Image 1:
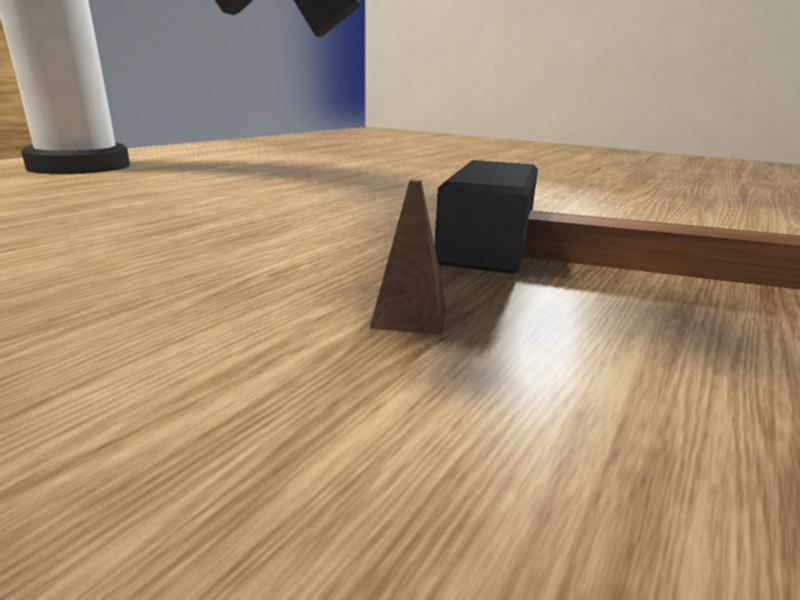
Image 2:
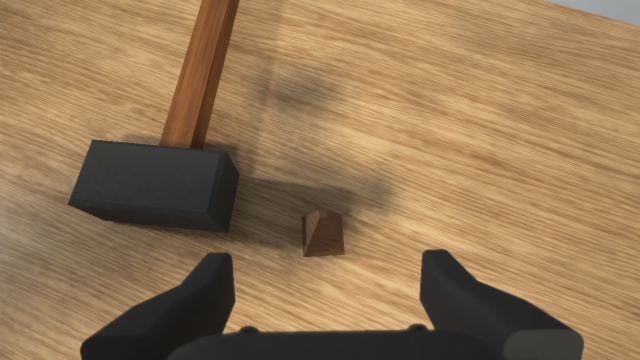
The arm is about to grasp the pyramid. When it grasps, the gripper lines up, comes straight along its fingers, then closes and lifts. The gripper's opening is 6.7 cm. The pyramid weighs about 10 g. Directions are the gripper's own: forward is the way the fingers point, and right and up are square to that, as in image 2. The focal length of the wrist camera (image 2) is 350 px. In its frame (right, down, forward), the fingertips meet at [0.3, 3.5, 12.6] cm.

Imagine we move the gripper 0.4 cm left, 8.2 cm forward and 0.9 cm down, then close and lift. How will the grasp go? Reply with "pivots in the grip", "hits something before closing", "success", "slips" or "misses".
success
